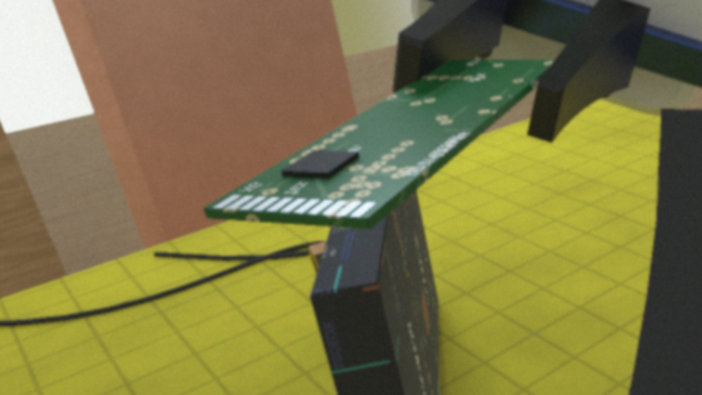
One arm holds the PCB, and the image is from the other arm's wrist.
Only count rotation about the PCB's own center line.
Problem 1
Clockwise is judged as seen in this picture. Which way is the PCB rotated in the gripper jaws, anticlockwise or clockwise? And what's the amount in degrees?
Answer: 20° anticlockwise
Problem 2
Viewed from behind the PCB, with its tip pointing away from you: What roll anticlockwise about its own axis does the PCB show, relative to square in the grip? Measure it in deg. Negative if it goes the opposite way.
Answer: -20
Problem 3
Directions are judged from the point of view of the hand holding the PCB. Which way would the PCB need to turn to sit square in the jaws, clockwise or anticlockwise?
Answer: anticlockwise
